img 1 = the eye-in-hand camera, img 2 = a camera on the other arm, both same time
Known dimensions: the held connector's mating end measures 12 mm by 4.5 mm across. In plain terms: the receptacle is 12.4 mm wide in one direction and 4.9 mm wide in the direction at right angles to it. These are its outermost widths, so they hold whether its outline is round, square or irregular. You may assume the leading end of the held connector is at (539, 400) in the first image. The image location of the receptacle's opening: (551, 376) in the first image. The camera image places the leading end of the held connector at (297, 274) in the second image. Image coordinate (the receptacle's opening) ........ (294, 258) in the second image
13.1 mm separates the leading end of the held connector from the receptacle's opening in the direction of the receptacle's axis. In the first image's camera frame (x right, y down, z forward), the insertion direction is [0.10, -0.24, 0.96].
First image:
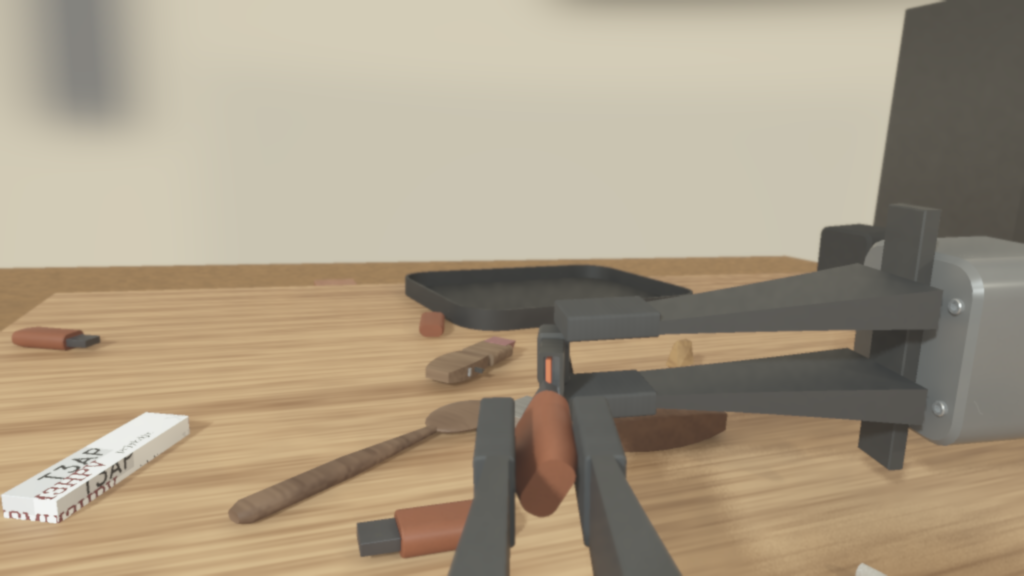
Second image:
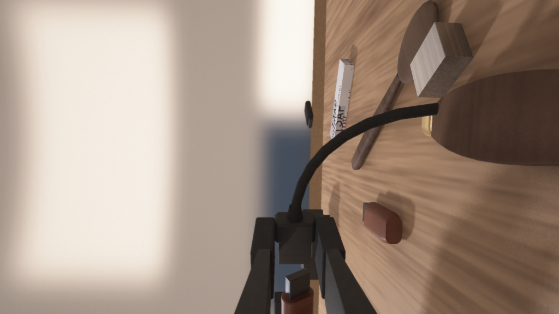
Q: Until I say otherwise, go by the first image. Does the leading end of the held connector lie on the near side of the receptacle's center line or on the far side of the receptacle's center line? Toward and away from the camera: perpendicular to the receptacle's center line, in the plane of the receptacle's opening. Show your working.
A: The first image: tip at (539, 400), receptacle at (551, 376)
The second image: tip at (297, 274), receptacle at (294, 258)
Let g be the gap along the axis, d the offset away from the first image's camera, and s the offset to the right in the first image
s ≈ -2.3 mm
In the first image it looks 7.1 mm out along the axis: 0.38 g + 0.93 d + 0.01 s = 7.1
In the second image it looks 7.5 mm out along the axis: 0.72 g - 0.12 d + 0.69 s = 7.5
Solving: g = 13.0 mm, d = 2.3 mm
Answer: Far side
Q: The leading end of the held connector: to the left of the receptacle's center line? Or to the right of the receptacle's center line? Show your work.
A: Tip at (539, 400), receptacle at (551, 376)
Gap along the axis ≈ 13.1 mm
Pushed straight in, it lands at (542, 382)
Its miss has a component of 7.7 px left
Scale that way ≈ 3.34 px/mm
Offset = 7.7 / 3.34 = 2.3 mm
Answer: Left
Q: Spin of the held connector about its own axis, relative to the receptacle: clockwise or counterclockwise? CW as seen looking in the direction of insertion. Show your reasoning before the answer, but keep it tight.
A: Across its tip, its midline runs from (533, 396) to (546, 403)
Matched to the receptacle, that would run from (531, 400) to (547, 400)
So it's rolled about 30° clockwise
Answer: Clockwise
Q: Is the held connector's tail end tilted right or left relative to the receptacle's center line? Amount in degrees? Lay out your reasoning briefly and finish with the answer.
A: Tip at (539, 400)
30 mm back along its center line: (544, 453)
If it were straight, that would be at (532, 452)
The difference has a component of 12.3 px right
At about 4.25 px/mm, that's 12.3 / 4.25 = 2.9 mm
Its tail end leans asin(2.9 / 30) = 6° that way, so its tip points left
Answer: Right, 6 degrees
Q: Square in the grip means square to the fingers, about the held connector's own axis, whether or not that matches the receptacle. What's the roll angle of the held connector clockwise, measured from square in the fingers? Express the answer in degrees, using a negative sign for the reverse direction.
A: +30
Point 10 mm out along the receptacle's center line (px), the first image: (549, 389)
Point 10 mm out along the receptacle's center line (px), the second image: (293, 273)
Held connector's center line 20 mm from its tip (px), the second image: (297, 305)
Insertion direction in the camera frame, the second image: [-0.01, -0.88, -0.47]
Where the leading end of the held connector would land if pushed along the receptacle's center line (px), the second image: (298, 254)
